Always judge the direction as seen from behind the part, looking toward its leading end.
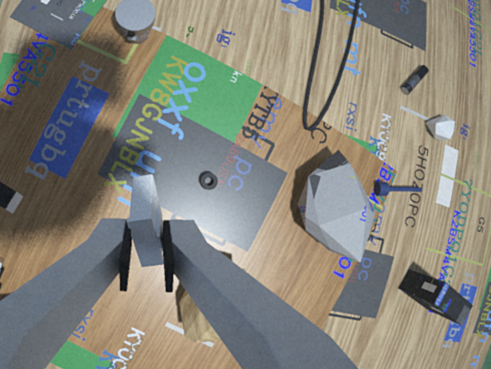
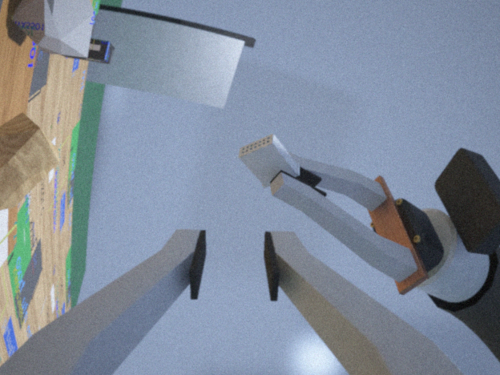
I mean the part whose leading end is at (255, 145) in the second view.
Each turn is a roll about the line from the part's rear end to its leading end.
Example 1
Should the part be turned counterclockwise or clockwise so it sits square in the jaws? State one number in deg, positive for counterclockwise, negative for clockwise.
-13
